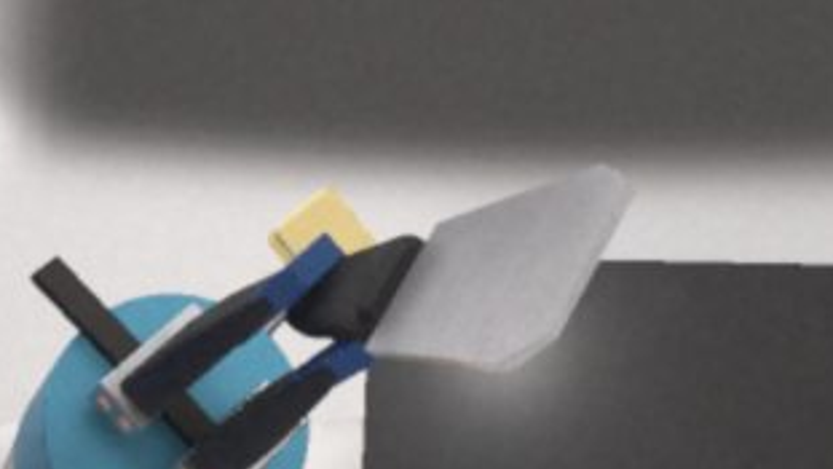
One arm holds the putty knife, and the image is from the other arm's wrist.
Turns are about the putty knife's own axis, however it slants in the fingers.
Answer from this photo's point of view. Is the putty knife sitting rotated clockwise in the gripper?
no
